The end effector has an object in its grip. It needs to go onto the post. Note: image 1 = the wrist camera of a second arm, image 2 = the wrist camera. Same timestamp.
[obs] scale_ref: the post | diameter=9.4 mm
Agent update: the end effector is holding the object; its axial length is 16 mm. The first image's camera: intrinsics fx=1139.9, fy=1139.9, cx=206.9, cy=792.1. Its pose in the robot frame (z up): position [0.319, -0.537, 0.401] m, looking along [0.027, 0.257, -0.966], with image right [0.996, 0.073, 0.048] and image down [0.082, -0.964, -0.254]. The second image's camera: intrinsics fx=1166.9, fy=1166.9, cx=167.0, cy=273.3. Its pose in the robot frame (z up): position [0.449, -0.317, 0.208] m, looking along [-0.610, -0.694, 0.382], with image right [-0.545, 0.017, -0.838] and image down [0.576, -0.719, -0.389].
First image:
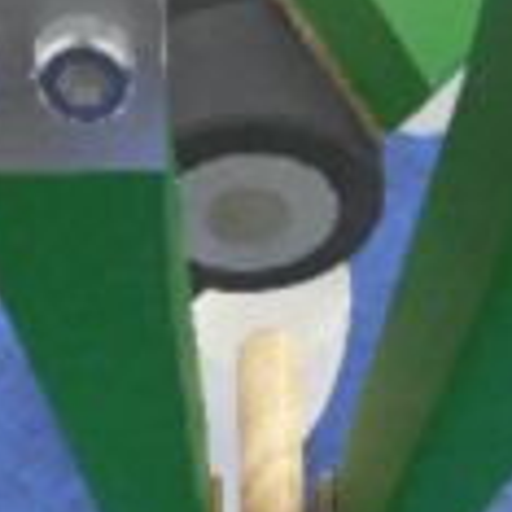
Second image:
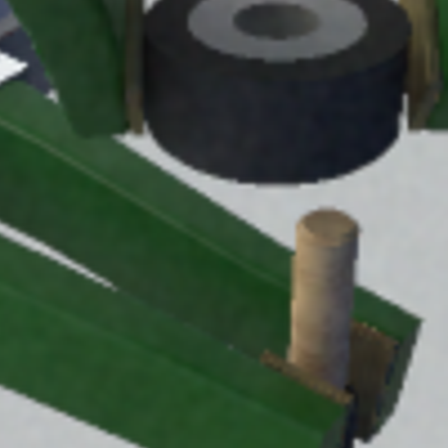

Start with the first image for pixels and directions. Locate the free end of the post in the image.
[268, 343]

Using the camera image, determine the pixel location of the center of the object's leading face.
[248, 217]

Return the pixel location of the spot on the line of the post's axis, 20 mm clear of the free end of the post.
[266, 218]

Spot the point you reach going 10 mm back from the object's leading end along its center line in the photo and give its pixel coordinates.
[247, 152]

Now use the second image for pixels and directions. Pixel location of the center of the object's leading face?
[272, 121]

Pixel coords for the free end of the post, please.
[328, 222]

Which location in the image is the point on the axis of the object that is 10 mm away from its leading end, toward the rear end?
[275, 60]

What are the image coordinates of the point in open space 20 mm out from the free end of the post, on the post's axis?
[336, 101]

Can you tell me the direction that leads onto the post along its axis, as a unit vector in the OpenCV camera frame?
[0.03, 0.80, 0.60]

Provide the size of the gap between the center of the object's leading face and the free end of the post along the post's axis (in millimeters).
12

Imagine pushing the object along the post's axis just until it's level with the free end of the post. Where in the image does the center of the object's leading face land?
[270, 188]

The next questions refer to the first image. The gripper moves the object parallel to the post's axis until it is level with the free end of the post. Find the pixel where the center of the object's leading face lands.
[249, 295]

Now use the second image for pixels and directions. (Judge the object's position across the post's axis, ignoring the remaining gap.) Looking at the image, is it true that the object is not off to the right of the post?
Yes

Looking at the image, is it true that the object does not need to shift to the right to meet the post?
No

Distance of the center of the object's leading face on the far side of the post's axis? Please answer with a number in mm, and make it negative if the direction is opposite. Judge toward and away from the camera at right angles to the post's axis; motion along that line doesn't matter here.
9

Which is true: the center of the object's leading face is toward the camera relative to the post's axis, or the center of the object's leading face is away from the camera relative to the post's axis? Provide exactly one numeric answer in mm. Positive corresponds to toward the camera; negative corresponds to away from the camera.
-9

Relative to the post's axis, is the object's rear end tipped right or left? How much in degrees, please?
0°

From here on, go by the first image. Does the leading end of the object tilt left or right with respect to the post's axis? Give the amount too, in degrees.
1° right

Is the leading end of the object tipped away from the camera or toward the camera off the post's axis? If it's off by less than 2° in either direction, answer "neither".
neither
